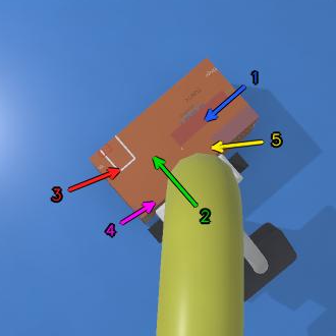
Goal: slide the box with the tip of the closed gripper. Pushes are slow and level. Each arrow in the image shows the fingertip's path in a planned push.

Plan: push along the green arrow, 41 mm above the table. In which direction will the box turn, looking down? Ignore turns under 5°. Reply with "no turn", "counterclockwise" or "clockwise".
clockwise
